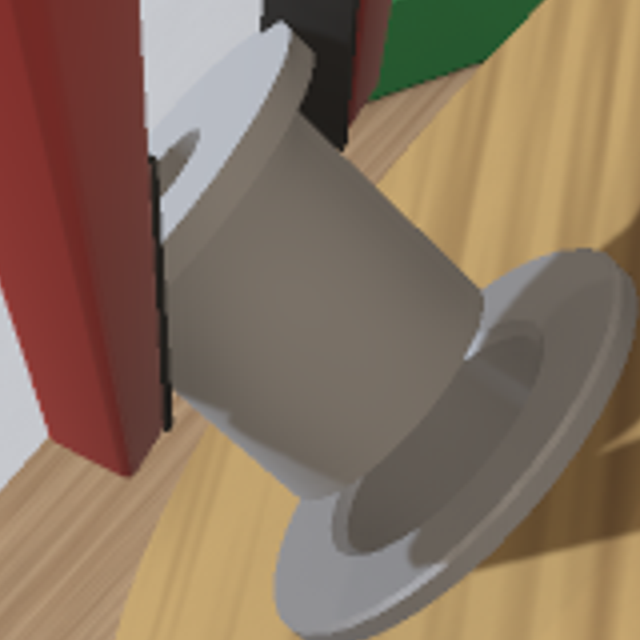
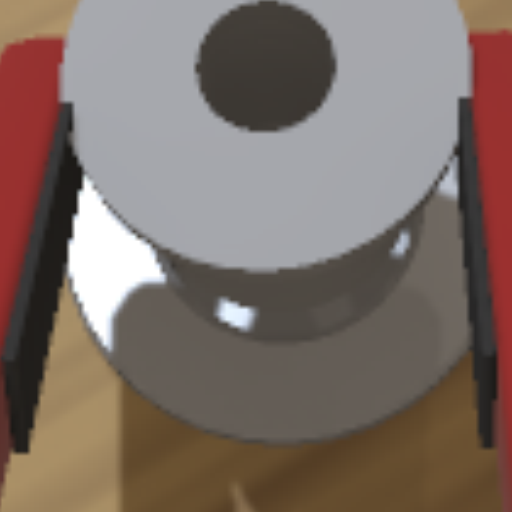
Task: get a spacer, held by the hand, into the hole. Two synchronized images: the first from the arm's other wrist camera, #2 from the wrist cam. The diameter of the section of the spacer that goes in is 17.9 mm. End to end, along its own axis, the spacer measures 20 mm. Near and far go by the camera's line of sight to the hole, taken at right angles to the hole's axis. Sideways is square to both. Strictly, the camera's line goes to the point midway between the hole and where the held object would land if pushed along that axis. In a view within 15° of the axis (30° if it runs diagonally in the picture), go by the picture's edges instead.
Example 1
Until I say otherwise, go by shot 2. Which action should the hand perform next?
It's lined up and straight, so push it straight in.
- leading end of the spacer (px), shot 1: [383, 391]
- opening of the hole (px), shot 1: [433, 437]
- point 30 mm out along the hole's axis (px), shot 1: [96, 128]
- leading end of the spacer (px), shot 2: [282, 179]
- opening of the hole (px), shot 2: [285, 201]
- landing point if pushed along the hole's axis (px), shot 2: [285, 202]
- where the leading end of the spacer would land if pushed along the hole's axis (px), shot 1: [433, 437]
